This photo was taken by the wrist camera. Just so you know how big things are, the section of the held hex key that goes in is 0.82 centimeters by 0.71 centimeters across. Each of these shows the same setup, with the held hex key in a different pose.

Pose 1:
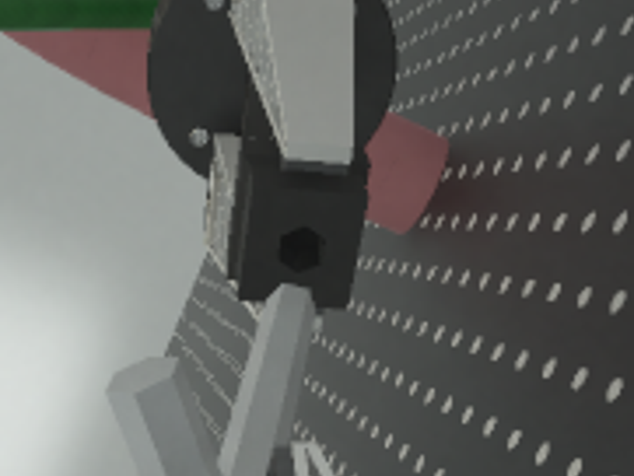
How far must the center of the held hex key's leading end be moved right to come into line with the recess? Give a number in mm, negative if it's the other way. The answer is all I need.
3
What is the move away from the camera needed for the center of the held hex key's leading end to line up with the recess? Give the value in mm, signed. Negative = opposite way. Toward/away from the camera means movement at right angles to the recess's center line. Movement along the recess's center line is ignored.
1

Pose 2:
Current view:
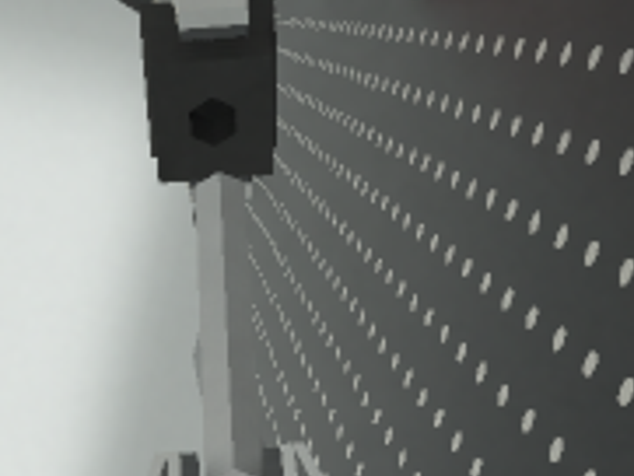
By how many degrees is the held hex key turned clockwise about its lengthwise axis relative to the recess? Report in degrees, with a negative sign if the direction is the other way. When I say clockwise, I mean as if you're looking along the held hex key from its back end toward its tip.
0
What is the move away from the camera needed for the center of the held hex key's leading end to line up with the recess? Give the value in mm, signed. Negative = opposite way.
4

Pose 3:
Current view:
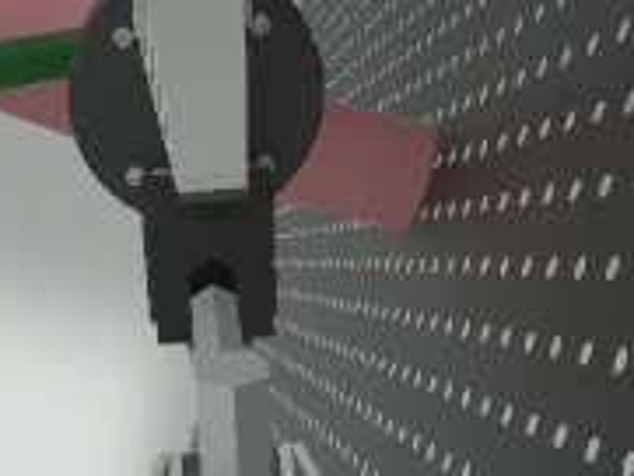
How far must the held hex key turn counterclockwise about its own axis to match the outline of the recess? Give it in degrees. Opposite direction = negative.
0
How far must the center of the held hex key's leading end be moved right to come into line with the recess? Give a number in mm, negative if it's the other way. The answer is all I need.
0
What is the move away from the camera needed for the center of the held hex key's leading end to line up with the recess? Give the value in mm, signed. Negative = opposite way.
0

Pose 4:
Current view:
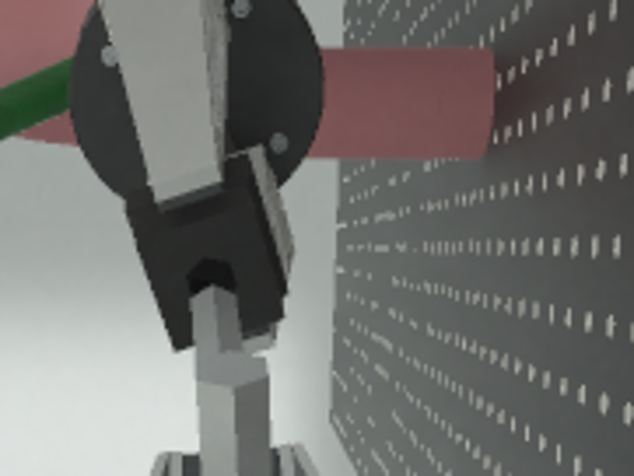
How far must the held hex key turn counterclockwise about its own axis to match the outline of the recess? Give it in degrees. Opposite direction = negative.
14
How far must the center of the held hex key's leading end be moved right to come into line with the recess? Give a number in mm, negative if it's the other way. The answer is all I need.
0
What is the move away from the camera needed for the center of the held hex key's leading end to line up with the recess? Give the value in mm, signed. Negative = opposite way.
0

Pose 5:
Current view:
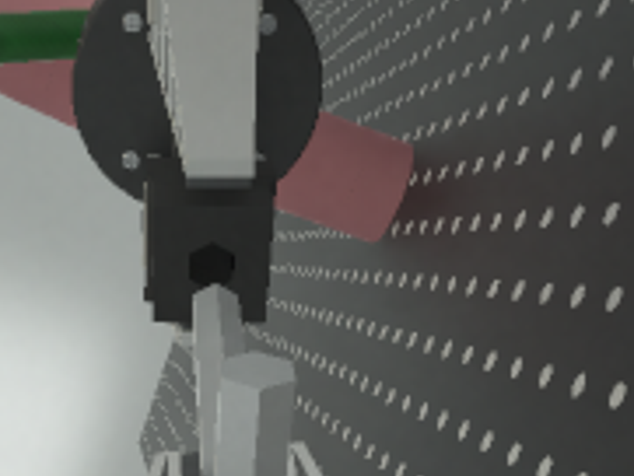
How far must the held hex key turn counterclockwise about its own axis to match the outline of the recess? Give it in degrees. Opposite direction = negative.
0
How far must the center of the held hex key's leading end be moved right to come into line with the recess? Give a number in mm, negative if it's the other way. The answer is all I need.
0
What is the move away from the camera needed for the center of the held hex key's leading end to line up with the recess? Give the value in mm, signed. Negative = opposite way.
0

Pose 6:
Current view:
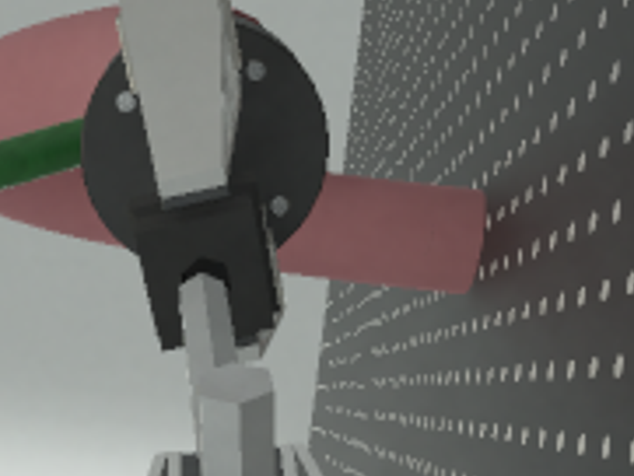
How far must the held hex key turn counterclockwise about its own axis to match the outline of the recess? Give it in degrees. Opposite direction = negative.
8
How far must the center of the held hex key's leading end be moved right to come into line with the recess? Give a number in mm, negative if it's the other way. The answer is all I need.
1
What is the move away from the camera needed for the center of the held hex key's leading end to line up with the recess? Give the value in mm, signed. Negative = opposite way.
2

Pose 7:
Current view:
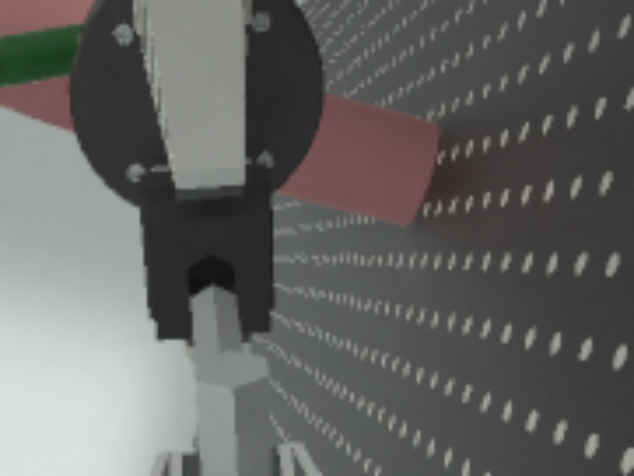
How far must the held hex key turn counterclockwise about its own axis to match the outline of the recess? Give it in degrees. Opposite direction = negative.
0
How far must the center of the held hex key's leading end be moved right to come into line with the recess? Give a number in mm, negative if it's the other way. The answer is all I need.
0
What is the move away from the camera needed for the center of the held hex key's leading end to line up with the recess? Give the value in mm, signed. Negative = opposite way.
0

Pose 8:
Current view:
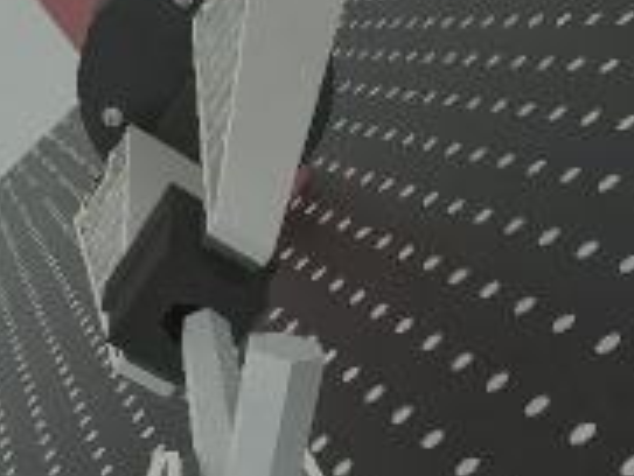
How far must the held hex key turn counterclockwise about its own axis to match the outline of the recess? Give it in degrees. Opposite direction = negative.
-24
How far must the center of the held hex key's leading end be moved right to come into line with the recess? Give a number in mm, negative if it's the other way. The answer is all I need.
-3
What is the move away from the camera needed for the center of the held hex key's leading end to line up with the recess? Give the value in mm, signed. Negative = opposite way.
5
